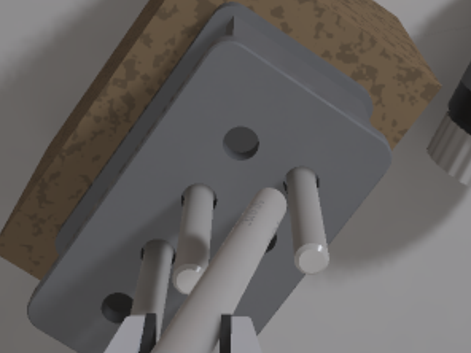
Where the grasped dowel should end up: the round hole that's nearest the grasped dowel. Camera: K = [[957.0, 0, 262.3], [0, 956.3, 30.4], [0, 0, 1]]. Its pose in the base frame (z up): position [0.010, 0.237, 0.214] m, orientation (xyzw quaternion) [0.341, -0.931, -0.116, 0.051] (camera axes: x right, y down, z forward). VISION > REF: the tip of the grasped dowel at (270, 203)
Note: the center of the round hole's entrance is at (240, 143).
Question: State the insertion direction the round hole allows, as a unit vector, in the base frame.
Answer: [0.00, 0.00, -1.00]

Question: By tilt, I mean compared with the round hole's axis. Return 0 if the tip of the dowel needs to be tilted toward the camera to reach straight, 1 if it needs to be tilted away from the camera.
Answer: 0

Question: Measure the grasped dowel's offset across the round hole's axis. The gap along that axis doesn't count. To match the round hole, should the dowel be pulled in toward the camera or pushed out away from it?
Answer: Pushed out

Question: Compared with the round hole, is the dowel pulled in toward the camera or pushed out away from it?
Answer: Pulled in

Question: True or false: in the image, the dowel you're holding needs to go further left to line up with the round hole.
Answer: True

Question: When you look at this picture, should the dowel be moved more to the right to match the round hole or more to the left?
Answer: left

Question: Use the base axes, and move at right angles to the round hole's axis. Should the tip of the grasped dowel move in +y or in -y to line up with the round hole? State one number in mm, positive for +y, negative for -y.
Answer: 3.6

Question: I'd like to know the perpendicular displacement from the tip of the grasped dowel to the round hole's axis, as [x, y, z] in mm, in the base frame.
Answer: [3.1, 3.6, 0.0]
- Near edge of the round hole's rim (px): (240, 126)
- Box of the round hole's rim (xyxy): [222, 126, 259, 160]
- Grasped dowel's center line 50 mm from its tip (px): (186, 344)
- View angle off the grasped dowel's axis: 20 degrees
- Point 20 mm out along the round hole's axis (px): (240, 188)
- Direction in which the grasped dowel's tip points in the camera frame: [0.18, -0.12, 0.98]
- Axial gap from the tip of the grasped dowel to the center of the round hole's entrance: 27.3 mm
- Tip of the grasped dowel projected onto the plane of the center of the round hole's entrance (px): (266, 139)
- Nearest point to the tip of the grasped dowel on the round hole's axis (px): (239, 207)
